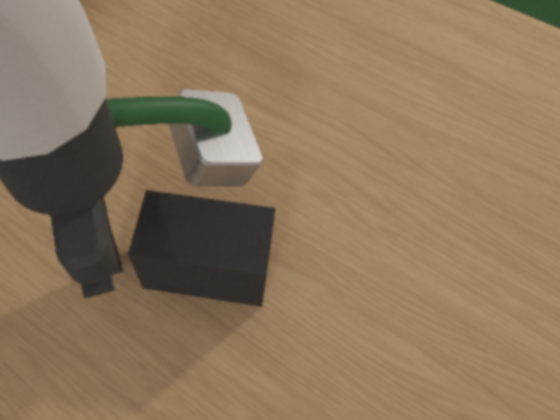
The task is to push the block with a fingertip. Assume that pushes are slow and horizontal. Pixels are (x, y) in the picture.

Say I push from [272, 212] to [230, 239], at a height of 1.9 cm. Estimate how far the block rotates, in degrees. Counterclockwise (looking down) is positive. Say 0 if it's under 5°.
-26
